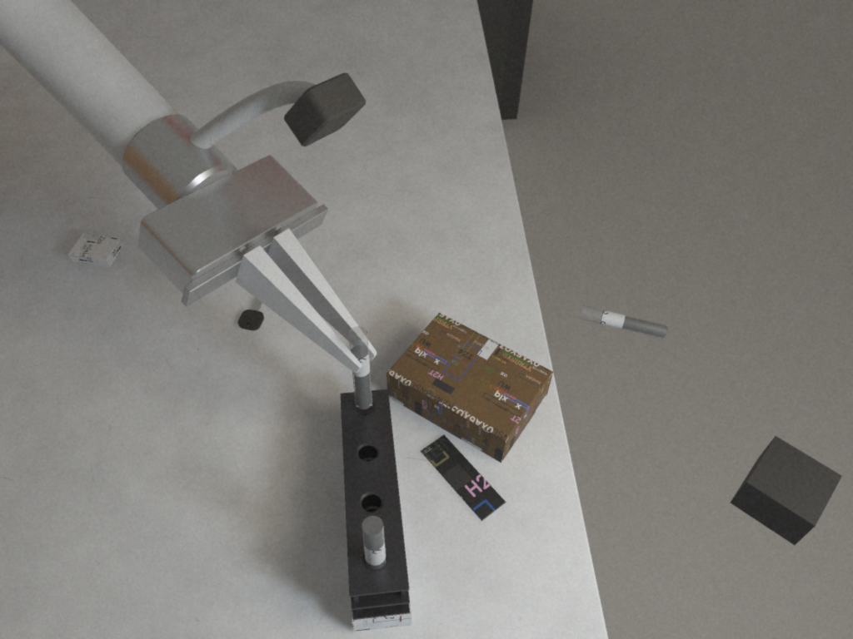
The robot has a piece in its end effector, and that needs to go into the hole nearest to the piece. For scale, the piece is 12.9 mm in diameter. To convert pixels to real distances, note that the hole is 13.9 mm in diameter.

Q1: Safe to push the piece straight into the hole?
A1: Yes. It's lined up and straight, so push it straight in.
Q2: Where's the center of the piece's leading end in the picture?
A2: (363, 403)
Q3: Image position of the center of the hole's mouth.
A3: (364, 407)
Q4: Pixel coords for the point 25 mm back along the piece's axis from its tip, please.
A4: (362, 381)
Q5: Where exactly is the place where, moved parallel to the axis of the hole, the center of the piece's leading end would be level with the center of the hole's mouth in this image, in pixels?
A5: (364, 407)
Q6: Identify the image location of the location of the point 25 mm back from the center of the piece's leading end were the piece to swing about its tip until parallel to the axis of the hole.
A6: (362, 381)
